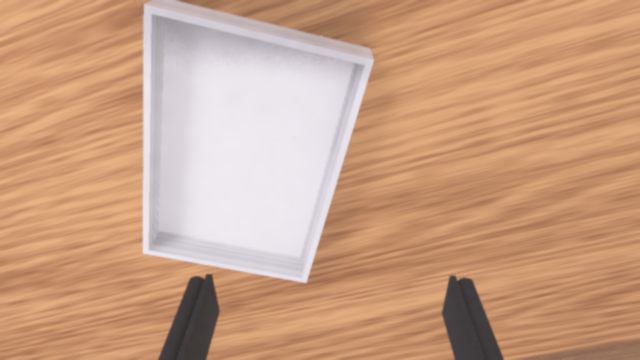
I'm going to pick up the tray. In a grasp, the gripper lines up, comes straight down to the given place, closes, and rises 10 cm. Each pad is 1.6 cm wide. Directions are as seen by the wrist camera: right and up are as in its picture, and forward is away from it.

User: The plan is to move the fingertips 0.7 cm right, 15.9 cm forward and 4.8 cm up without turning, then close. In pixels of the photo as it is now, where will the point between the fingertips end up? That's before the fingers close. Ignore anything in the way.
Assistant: (335, 157)

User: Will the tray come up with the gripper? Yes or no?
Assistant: Yes

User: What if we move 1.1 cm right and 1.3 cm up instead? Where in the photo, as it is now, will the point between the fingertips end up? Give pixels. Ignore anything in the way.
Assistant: (367, 249)

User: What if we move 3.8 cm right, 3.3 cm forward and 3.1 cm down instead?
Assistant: (428, 352)
